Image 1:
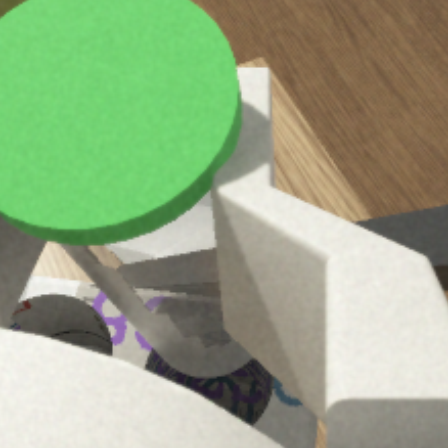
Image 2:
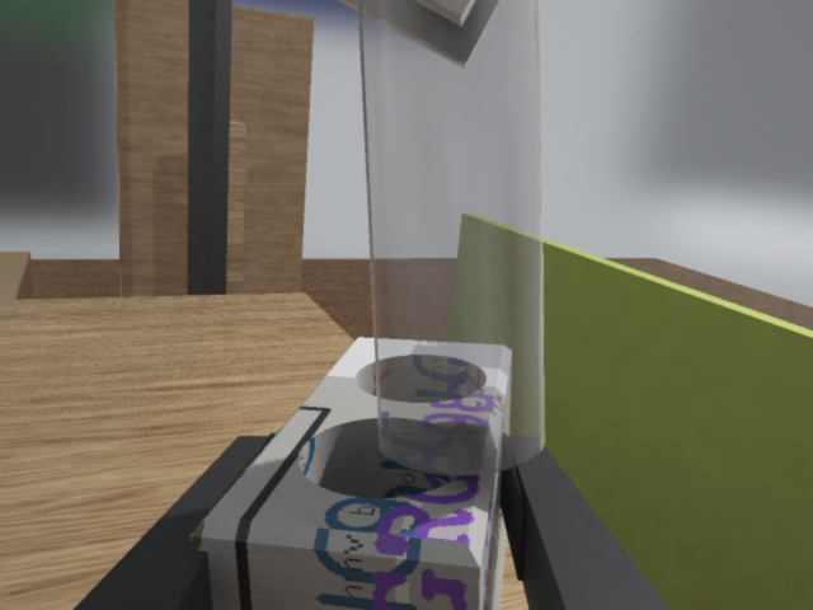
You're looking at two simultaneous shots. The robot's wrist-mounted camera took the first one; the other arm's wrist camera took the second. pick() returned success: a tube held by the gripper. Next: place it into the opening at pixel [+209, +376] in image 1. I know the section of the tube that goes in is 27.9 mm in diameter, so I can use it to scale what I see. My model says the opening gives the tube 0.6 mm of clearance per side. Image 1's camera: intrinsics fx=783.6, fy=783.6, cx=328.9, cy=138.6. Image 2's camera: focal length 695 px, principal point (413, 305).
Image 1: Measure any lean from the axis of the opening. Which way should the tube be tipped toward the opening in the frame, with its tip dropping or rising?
dropping

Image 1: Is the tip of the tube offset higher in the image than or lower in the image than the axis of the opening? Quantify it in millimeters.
Higher, 13.2 mm

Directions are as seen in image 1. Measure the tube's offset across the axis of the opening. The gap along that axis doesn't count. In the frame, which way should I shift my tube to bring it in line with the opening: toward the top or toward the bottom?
bottom

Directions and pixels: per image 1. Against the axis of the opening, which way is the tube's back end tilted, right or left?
Left

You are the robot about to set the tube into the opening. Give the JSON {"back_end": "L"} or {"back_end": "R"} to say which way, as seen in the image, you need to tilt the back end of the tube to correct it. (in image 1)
{"back_end": "R"}
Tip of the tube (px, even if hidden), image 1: (210, 316)
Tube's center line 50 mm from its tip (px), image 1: (172, 242)
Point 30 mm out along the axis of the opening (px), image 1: (206, 340)
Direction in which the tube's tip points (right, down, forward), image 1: [0.00, 0.46, 0.89]
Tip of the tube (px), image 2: (461, 446)
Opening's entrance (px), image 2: (384, 453)
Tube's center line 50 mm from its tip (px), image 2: (452, 144)
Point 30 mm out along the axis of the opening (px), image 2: (381, 282)
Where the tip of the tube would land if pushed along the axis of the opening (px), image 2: (461, 454)
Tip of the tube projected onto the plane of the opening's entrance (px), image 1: (211, 318)

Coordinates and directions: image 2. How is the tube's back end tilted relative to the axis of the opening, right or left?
Left

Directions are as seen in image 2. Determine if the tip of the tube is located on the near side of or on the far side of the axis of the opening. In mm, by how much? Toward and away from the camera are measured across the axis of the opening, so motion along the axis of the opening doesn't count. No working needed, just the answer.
Near side, 0.5 mm
